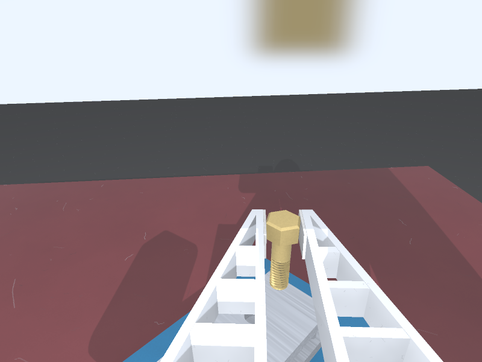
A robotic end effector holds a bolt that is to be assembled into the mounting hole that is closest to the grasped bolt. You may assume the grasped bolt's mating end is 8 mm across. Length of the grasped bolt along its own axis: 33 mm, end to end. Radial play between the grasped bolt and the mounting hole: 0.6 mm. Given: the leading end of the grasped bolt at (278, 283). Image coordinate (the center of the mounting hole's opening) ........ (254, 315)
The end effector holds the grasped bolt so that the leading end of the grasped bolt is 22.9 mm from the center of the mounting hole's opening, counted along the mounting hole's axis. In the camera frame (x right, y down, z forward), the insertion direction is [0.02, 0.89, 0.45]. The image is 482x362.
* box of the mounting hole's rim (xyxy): [244, 307, 263, 324]
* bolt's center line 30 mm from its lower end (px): (283, 224)
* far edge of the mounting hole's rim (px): (254, 307)
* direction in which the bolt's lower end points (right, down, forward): [0.00, 0.89, 0.45]
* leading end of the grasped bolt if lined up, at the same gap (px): (254, 278)
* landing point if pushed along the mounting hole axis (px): (276, 321)
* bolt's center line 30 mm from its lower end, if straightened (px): (281, 224)
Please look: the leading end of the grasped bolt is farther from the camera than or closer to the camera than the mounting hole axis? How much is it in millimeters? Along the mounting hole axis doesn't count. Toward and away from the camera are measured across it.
closer, 2.3 mm
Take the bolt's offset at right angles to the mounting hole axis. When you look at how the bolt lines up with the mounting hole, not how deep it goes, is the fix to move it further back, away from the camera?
Yes
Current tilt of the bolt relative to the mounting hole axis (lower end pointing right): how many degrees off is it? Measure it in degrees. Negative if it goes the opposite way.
-1
